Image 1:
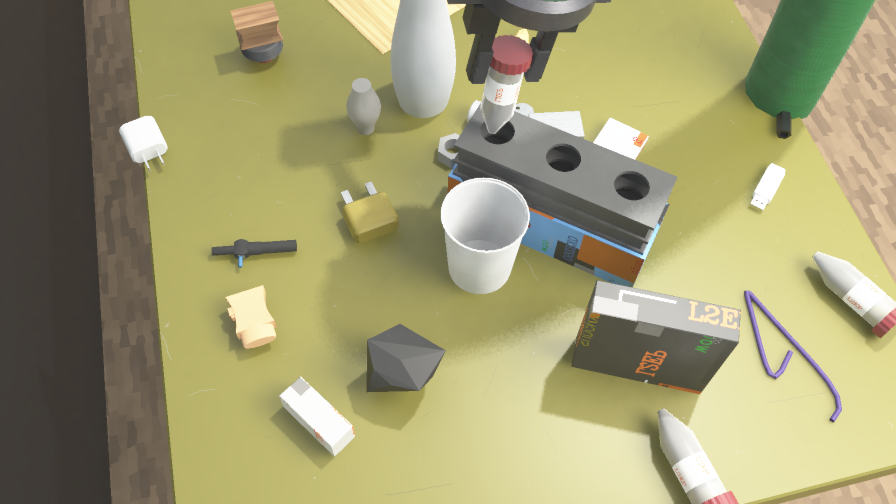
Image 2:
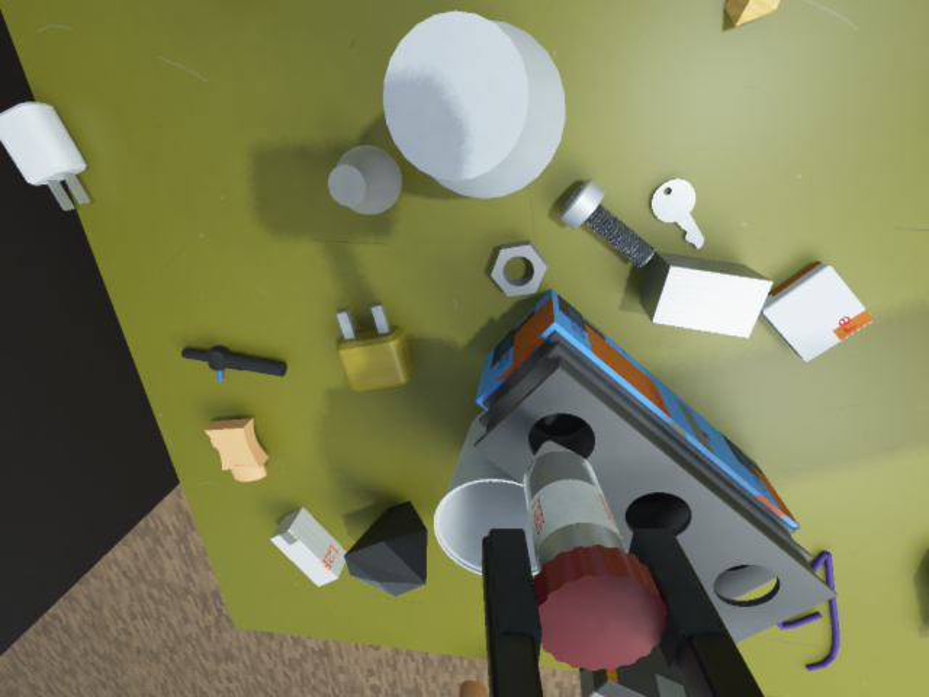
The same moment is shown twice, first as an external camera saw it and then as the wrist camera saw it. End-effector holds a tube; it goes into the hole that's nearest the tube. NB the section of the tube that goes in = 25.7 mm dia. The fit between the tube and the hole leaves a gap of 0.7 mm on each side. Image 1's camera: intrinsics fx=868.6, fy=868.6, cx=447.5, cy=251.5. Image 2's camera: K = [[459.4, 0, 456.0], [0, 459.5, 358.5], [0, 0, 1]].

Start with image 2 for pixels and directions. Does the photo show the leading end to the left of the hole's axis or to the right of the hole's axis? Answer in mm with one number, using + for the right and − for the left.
-5
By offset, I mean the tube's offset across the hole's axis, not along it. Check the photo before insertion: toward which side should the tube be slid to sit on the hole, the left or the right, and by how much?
The right, 5 mm
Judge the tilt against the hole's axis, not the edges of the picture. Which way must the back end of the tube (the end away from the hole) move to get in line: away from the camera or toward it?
Away from the camera
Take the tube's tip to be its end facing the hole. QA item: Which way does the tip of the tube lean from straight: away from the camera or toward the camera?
The tip leans 4° away from the camera.
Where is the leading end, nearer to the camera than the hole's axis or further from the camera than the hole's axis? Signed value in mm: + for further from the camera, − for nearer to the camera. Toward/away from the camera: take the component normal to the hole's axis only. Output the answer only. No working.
1
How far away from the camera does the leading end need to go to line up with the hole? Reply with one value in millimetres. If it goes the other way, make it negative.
-1
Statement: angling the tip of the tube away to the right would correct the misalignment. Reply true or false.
true
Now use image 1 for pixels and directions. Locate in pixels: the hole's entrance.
(497, 130)
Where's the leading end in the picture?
(492, 131)
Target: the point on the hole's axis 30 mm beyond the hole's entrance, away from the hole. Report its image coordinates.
(500, 105)
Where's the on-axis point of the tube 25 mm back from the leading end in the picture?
(497, 107)
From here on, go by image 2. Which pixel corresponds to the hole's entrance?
(561, 441)
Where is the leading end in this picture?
(549, 447)
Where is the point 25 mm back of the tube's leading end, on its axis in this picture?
(559, 484)
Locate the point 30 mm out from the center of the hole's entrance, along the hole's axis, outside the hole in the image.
(565, 490)
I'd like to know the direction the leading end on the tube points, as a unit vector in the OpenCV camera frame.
[0.04, -0.35, 0.94]
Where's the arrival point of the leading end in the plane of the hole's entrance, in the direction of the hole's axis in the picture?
(548, 443)
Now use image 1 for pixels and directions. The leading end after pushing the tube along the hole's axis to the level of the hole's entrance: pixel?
(491, 133)
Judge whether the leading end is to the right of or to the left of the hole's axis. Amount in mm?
4 mm left
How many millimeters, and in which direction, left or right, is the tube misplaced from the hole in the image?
4 mm, left
